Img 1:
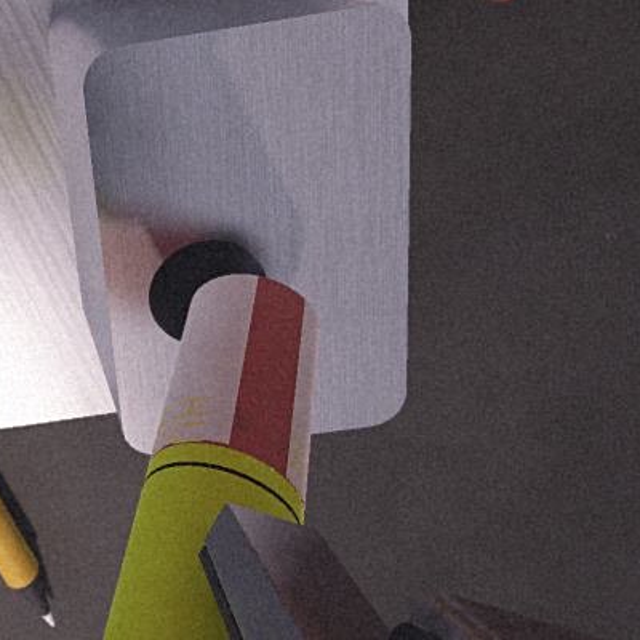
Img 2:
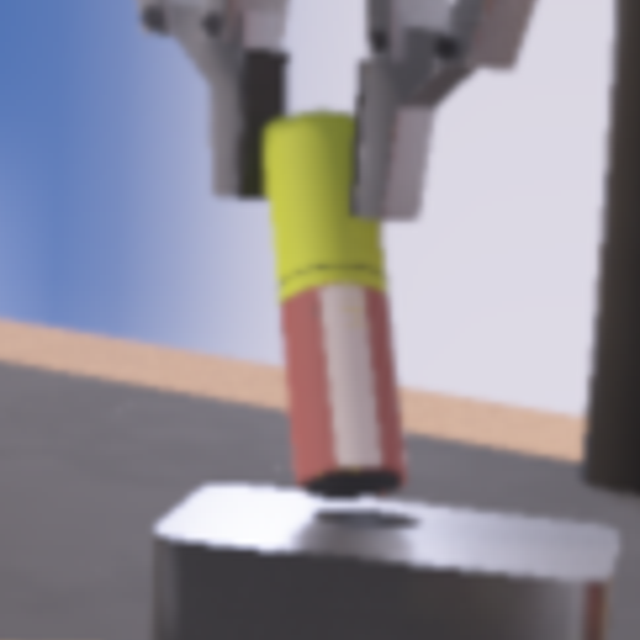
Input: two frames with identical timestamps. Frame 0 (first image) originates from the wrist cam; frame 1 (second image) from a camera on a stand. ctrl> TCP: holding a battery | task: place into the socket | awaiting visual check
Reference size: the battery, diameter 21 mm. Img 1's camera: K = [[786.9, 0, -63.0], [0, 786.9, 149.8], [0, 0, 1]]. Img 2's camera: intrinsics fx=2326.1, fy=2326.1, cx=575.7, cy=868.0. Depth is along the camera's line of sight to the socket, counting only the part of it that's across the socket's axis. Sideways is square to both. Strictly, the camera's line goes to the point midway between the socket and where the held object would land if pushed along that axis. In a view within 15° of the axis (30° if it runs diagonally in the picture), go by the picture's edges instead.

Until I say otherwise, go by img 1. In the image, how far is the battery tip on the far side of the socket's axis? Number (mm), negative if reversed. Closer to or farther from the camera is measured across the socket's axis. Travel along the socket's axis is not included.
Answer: +4.3
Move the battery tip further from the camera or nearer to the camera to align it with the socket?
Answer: nearer
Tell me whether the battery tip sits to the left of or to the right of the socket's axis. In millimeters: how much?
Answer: 4.0 mm right
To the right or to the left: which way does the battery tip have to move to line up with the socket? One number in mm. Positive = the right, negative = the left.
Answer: -4.0
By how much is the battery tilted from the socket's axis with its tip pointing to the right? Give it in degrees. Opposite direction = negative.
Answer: +30
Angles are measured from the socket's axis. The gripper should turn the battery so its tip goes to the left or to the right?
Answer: So the tip goes to the left.
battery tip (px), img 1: (252, 318)
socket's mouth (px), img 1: (207, 293)
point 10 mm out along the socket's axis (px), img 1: (226, 322)
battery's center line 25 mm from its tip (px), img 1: (232, 434)
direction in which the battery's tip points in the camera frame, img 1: [0.41, -0.54, 0.73]
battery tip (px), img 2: (352, 485)
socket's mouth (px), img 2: (365, 518)
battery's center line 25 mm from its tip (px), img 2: (340, 358)
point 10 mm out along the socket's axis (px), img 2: (369, 465)
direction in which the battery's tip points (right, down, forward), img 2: [0.11, 0.98, -0.15]
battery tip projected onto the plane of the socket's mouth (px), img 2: (350, 522)
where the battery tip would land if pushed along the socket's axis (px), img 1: (238, 299)
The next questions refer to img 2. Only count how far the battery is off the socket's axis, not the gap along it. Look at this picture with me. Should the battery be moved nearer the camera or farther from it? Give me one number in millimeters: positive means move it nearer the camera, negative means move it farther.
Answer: -5.2 mm
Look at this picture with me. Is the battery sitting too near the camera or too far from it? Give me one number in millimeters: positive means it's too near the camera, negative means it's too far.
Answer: +5.2 mm
